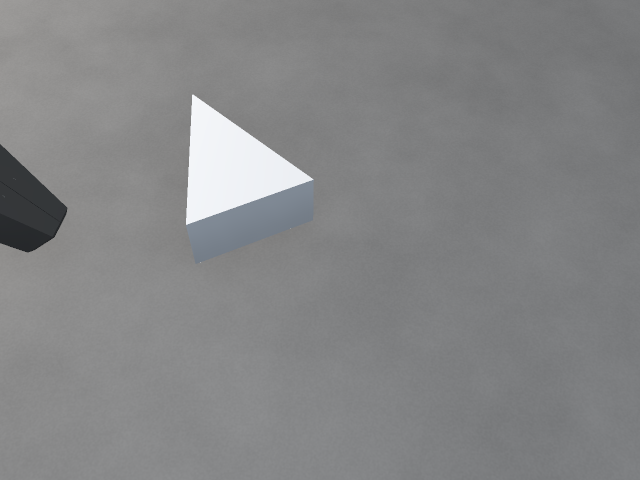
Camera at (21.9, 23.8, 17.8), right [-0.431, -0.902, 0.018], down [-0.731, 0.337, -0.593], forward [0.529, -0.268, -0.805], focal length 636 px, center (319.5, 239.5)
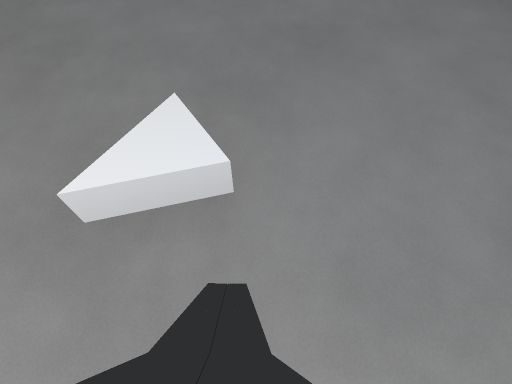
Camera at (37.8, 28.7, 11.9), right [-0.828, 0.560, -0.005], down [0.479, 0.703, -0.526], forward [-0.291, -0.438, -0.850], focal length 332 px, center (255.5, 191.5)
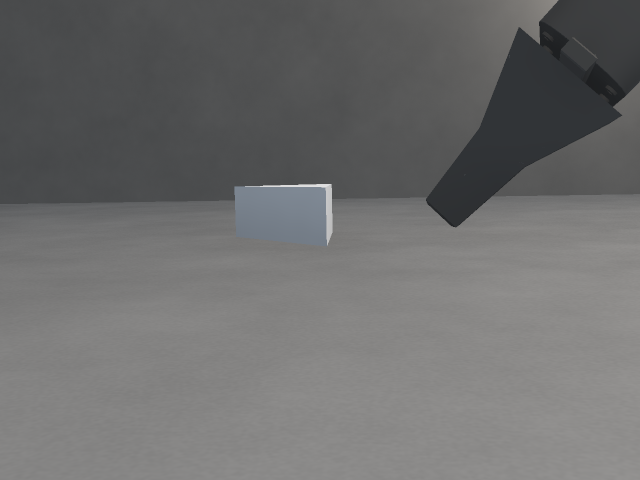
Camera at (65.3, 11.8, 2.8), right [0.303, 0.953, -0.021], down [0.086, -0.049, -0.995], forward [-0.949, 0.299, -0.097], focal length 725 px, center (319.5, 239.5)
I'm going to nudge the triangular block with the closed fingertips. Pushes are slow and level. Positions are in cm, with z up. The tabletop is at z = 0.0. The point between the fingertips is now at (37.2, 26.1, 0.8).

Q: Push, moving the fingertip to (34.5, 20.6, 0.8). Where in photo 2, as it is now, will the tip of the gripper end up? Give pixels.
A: (213, 157)

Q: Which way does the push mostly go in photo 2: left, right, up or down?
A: up

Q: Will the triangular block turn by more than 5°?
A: Yes

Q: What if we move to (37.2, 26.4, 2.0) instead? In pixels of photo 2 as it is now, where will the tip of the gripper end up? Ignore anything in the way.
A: (230, 305)
